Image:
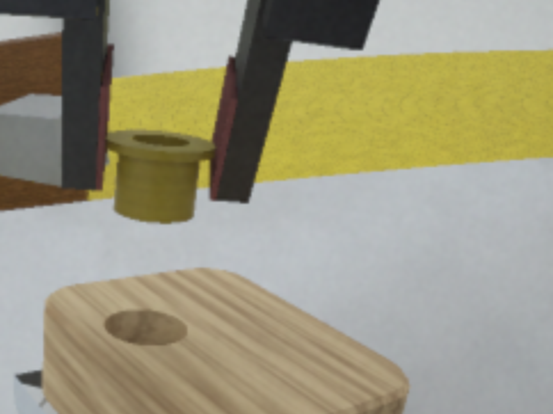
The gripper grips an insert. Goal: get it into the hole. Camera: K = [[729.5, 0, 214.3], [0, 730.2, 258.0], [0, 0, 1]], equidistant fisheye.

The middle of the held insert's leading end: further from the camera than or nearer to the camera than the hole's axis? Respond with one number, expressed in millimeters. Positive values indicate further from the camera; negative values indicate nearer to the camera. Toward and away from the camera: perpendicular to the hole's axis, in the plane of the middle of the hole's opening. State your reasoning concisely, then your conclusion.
Leading end at [153, 211], hole at [146, 326]
Gap along the axis ≈ 25.2 mm
Pushed straight in, it lands at [144, 315]
Its miss has a component of 11.1 px further from the camera
Scale that way ≈ 1.81 px/mm
Offset = 11.1 / 1.81 = 6.1 mm
Final answer: 6.1

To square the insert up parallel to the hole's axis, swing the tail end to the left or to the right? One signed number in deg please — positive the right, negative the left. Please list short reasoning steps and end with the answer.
Leading end at [153, 211]
10 mm back along its center line: [158, 167]
If it were straight, that would be at [158, 167]
The difference has a component of 0.0 px to the right
At about 4.59 px/mm, that's 0.0 / 4.59 = 0.0 mm
Its tail end leans asin(0.0 / 10) = 0° that way
Final answer: 0
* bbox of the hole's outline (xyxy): [104, 309, 187, 345]
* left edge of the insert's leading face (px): [113, 207]
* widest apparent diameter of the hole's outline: 84 px
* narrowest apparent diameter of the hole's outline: 36 px
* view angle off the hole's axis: 65°
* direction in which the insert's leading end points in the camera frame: [-0.11, 0.94, 0.33]
